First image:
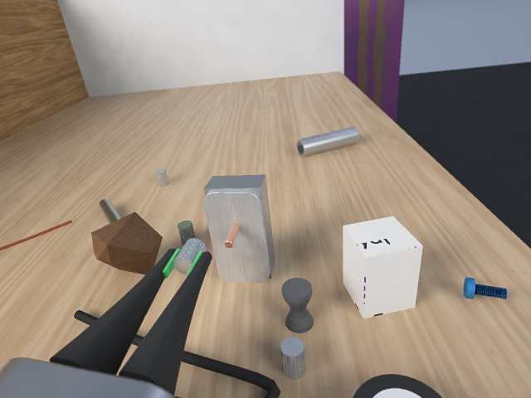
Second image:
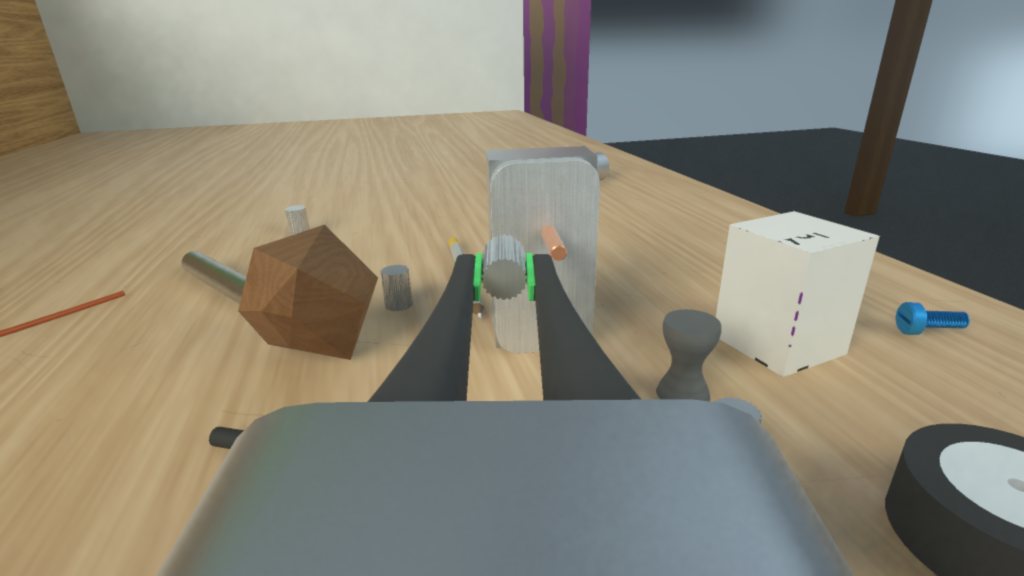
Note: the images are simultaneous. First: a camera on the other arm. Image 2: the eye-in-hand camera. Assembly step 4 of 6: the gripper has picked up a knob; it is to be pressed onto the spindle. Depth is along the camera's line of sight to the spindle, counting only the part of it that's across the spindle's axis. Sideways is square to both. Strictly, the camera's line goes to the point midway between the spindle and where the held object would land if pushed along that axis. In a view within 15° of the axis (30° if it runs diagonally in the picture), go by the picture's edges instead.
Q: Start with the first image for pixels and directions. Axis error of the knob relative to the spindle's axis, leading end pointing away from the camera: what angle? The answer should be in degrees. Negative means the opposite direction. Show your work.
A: If it were straight, the knob would be seen about 42° from end-on
It's seen about 46° from end-on
Its tail end leans 46 - 42 = 4° away from the camera, so its leading end points toward the camera
So: -4

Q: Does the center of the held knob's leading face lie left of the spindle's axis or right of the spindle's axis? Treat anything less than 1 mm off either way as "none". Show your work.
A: Leading end at (196, 246), spindle at (228, 244)
Gap along the axis ≈ 7.3 mm
Pushed straight on, it lands at (199, 240)
Its miss has a component of 28.2 px left
Scale that way ≈ 1.41 px/mm
Offset = 28.2 / 1.41 = 20.0 mm
So: Left
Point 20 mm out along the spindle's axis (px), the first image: (220, 262)
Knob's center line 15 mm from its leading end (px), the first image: (187, 260)
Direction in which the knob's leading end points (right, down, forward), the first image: [0.23, -0.51, 0.83]
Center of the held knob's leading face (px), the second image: (503, 253)
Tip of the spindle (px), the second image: (559, 253)
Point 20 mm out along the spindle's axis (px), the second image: (569, 274)
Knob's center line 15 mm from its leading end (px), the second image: (504, 271)
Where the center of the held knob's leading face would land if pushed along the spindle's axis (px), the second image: (502, 246)

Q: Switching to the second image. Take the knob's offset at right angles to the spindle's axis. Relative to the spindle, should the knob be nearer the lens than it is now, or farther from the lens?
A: Farther

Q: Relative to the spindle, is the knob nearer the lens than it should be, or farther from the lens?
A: Nearer
